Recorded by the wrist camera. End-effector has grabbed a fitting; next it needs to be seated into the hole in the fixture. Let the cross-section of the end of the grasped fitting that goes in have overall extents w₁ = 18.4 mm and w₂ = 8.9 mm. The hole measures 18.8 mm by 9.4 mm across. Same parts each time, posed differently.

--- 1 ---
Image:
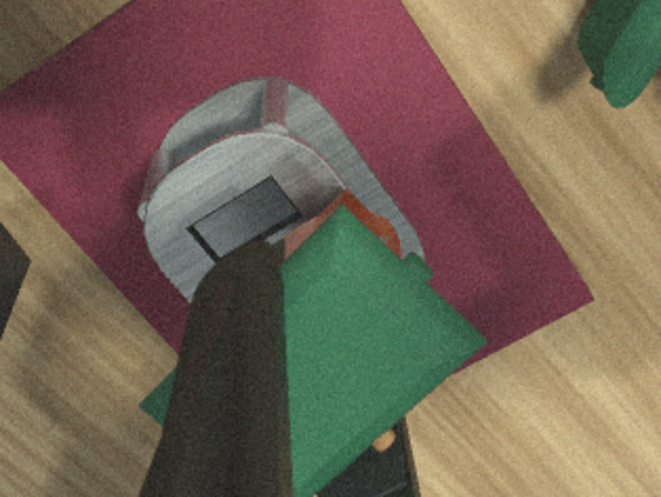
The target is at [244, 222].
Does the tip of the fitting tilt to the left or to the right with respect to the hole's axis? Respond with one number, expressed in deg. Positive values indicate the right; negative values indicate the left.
+4
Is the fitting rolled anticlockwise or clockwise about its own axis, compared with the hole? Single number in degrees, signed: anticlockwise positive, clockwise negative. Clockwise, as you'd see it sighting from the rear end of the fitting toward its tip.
+13
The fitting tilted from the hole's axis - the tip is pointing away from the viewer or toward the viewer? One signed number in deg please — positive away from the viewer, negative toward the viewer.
+11
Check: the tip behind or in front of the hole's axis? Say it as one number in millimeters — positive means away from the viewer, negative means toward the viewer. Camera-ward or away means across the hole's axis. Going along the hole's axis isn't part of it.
+0.1
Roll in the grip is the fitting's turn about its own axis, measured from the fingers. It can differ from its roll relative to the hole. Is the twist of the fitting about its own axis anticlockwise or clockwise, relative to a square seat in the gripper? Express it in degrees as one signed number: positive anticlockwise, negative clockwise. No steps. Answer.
+12
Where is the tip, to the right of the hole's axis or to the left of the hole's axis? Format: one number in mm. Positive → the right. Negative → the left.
+16.0
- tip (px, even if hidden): [328, 237]
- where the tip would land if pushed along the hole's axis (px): [328, 225]

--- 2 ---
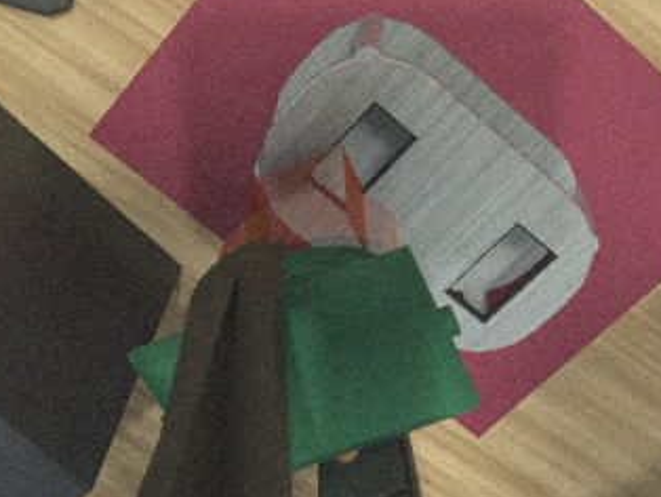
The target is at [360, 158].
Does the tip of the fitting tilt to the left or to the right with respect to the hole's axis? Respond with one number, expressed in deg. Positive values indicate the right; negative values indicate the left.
-6
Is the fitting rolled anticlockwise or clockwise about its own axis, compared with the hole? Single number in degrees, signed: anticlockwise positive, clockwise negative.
-26
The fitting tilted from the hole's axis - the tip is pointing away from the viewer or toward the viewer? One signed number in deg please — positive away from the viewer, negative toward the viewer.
-3
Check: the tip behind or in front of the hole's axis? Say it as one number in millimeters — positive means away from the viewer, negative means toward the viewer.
+4.9
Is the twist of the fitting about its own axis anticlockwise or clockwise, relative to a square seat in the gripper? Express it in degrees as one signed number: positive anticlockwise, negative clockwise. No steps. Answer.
-10
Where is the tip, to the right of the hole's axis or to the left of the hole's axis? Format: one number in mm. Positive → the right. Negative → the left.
-9.1
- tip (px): [305, 181]
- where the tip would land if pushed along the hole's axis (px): [307, 174]

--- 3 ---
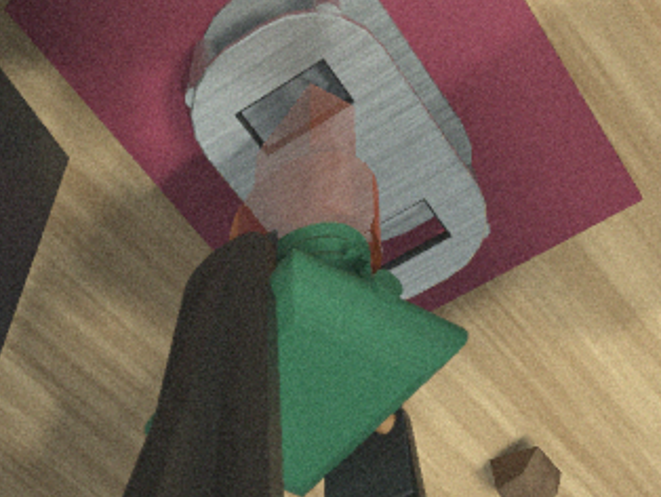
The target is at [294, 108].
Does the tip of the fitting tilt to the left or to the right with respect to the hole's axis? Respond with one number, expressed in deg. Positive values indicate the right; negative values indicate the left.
+1
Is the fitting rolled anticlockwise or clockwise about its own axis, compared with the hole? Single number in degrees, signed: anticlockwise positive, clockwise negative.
+24
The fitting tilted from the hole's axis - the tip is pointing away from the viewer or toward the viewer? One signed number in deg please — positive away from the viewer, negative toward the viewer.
-9
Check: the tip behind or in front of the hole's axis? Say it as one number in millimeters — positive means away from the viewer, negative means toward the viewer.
-1.4
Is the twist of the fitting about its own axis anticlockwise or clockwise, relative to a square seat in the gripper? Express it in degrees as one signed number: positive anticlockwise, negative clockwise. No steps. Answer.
+23
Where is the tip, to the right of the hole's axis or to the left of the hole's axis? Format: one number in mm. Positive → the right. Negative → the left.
+1.8
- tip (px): [304, 128]
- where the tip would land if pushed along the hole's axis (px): [304, 101]

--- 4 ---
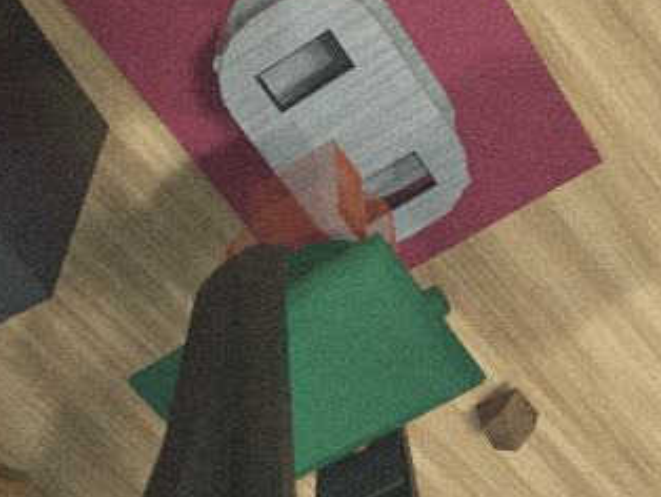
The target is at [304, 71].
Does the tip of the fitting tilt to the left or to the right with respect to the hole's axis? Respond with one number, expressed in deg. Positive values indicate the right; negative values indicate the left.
0
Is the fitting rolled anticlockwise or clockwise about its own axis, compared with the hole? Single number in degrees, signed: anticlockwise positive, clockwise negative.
0
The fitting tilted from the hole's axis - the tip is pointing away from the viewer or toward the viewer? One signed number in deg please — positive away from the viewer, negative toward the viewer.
0
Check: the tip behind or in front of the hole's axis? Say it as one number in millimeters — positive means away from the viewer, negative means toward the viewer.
0.0
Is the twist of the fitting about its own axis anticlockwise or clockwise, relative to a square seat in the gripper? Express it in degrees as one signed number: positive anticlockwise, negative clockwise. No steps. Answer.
0
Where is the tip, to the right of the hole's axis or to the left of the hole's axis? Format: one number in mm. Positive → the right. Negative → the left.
0.0
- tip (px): [305, 181]
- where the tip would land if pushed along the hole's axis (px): [304, 71]

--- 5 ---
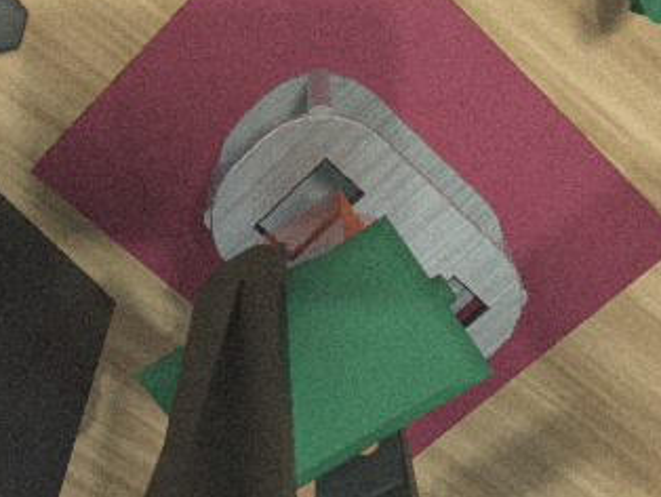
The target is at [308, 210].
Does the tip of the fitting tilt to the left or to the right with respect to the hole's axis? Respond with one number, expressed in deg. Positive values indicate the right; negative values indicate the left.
0
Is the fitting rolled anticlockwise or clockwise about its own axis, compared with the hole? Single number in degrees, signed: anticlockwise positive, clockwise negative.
-11
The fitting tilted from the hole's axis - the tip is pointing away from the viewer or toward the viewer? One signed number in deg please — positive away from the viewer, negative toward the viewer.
+6
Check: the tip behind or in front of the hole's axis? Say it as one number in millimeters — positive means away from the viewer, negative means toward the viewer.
+1.7
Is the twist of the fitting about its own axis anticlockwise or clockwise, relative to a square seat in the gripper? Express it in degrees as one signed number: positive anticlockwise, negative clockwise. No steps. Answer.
0
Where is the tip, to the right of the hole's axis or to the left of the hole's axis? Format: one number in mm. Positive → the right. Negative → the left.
+0.3
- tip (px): [310, 231]
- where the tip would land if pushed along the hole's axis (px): [310, 218]

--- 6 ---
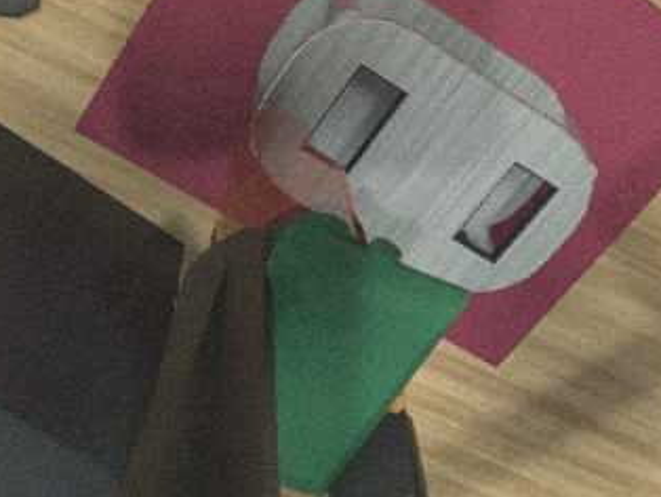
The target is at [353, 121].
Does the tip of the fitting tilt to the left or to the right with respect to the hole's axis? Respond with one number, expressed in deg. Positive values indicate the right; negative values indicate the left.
-8
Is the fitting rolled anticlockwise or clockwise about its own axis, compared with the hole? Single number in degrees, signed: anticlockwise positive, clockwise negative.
+5
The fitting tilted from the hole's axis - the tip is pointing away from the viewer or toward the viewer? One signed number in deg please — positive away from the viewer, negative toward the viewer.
-5
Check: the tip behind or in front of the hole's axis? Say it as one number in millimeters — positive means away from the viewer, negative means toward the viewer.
+2.2
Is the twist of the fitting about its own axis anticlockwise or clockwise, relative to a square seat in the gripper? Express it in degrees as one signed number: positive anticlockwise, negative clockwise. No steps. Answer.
+27
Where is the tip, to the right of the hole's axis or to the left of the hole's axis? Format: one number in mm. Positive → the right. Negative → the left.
-16.6
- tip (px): [262, 151]
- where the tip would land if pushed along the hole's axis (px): [263, 133]

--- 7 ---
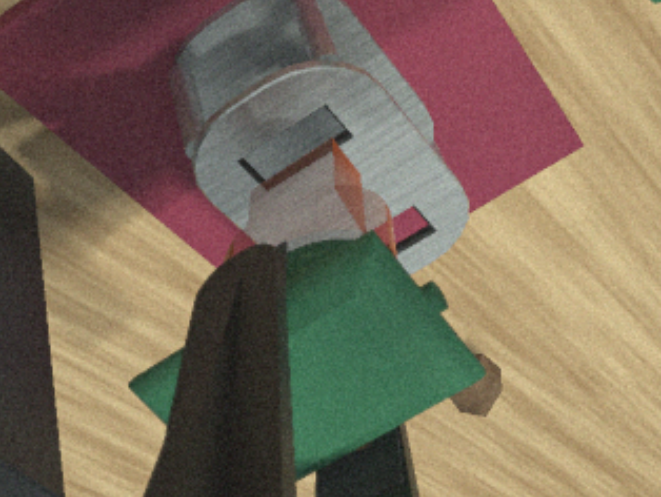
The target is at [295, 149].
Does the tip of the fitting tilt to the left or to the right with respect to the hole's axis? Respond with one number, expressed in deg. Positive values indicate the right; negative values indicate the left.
+8
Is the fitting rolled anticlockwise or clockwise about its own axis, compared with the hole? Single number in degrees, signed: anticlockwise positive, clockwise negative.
+2
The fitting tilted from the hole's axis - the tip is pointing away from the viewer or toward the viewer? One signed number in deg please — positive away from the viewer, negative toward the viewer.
+19
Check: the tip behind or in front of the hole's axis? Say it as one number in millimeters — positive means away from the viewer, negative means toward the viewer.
+0.1
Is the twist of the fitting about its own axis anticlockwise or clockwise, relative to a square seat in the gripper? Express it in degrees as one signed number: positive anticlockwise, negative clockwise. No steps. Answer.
+2
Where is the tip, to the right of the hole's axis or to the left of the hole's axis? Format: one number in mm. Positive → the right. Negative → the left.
-0.1
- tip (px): [305, 180]
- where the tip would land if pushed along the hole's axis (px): [295, 149]

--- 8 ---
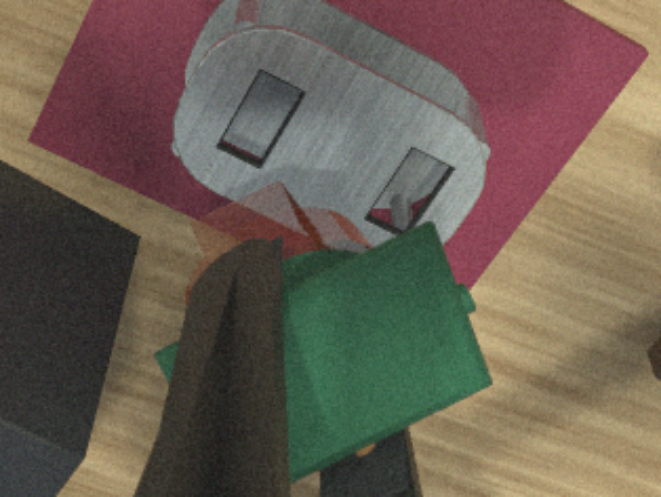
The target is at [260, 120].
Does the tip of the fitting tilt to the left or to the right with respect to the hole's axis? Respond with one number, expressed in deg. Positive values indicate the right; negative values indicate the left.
-14
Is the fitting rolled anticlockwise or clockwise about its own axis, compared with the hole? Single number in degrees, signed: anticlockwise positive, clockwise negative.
-41
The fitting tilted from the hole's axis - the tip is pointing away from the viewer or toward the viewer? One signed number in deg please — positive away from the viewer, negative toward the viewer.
+12
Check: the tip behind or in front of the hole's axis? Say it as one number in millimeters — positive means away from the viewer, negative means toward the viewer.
+6.1
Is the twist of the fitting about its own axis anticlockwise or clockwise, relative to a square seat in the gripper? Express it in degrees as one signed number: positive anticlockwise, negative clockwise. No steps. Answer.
-14
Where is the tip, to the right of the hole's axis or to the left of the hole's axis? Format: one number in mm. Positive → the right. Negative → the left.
-1.1
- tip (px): [243, 221]
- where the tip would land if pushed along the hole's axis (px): [252, 146]
